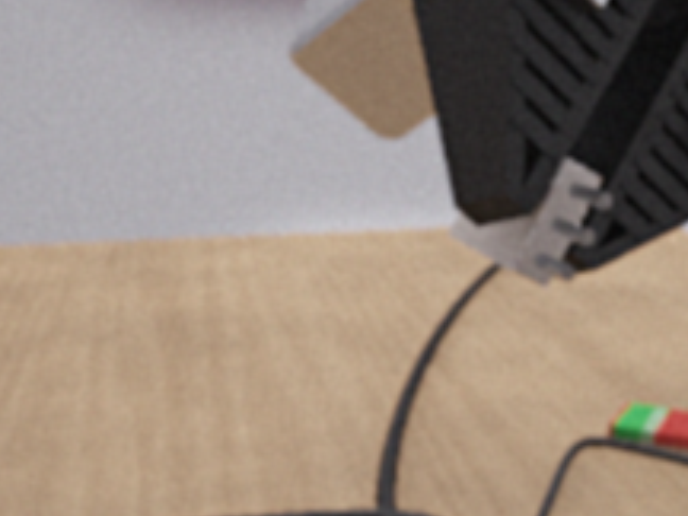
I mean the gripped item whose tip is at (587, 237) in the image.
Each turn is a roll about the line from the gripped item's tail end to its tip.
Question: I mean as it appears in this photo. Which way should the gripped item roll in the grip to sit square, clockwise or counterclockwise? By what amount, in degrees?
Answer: Clockwise, 12°
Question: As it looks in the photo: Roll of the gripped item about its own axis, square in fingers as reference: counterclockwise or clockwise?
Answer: Counterclockwise
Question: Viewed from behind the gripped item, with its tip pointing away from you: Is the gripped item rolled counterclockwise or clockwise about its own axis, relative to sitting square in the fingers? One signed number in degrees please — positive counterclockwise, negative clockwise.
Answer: -12
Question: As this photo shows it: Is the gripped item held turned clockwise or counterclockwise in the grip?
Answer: Counterclockwise
